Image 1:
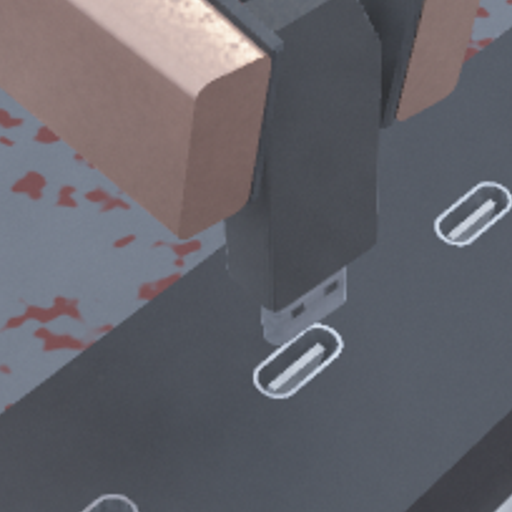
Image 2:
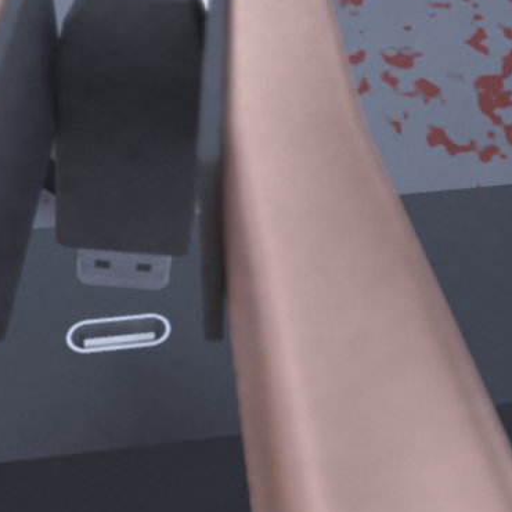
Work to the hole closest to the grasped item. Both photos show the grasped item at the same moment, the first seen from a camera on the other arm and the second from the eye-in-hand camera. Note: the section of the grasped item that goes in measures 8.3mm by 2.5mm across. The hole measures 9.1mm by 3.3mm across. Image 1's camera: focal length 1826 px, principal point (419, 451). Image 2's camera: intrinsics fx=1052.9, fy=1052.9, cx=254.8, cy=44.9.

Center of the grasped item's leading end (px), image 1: (305, 316)
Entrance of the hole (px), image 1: (298, 361)
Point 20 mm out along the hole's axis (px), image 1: (341, 208)
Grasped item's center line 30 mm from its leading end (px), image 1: (297, 40)
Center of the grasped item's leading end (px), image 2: (123, 277)
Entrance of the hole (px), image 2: (118, 333)
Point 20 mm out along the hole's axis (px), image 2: (101, 166)
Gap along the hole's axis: 7 mm
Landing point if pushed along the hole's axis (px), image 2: (128, 332)
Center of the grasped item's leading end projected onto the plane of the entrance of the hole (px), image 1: (291, 366)

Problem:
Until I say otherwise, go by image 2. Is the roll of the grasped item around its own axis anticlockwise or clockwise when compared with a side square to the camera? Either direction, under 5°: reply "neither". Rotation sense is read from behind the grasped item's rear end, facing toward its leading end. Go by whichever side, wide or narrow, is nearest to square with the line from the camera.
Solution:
neither

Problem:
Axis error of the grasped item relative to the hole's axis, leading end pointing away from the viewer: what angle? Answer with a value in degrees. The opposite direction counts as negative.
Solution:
+9

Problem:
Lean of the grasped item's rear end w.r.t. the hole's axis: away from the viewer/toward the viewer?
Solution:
Toward

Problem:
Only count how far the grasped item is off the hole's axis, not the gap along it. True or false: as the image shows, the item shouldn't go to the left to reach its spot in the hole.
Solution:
False

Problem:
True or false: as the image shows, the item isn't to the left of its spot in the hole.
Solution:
True

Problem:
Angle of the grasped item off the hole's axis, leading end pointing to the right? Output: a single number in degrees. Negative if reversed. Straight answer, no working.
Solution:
-6

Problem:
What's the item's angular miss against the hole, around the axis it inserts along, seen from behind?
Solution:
8 degrees clockwise

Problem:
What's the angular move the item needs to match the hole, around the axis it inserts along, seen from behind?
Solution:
8 degrees counterclockwise

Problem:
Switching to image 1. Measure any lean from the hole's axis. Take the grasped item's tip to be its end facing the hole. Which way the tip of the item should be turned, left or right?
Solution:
It should be turned to the left.

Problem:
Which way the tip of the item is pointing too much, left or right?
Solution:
It points too much to the right.

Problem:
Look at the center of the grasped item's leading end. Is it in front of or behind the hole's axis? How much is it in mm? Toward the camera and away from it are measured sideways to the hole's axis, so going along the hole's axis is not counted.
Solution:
In front, 1 mm
